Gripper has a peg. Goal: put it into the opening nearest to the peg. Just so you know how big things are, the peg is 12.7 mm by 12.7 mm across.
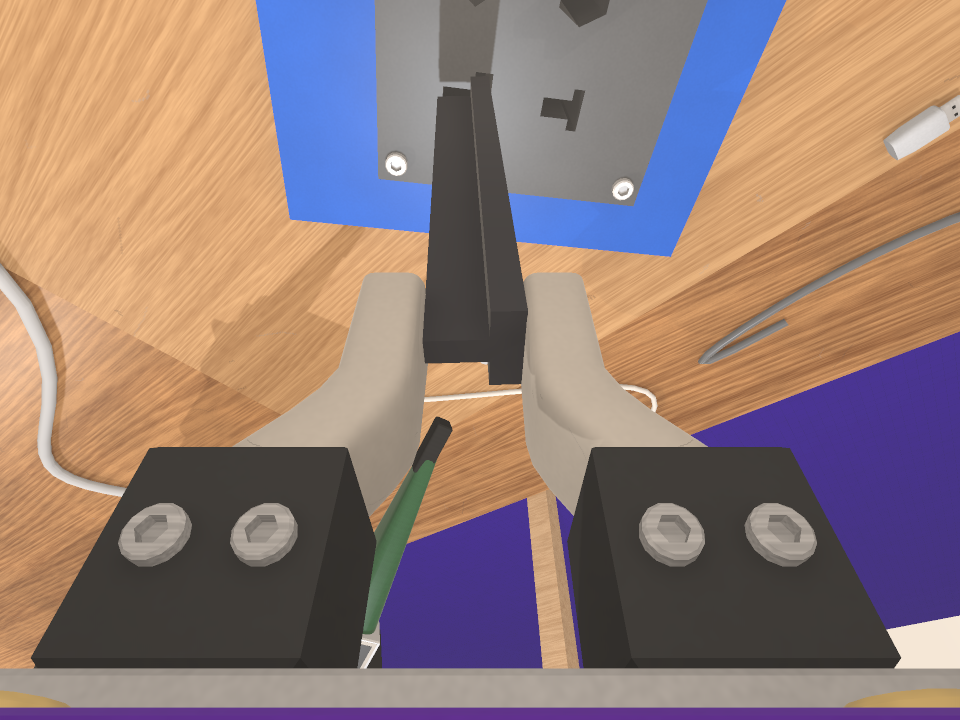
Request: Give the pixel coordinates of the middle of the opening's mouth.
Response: x=466, y=97
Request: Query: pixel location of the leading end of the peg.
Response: x=463, y=104
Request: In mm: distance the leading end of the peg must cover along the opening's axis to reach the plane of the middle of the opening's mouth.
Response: 11.5 mm
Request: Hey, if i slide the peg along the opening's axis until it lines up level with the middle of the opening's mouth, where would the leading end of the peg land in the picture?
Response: x=463, y=89
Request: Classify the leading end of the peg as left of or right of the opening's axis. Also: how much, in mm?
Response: 0.9 mm left
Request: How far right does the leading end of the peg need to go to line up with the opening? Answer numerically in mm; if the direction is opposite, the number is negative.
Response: 0.9
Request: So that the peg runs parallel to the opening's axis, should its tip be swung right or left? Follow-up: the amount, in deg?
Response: 1° right
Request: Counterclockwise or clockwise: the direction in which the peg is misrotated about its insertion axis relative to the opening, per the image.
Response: counterclockwise
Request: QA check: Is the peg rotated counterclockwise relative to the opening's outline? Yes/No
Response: Yes
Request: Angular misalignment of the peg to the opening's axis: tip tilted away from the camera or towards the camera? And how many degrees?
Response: 0°
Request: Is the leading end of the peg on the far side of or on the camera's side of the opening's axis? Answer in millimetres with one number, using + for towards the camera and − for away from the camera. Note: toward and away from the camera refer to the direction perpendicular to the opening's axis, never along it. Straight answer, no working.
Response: 1.9
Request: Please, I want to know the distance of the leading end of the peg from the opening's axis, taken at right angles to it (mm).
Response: 2.1
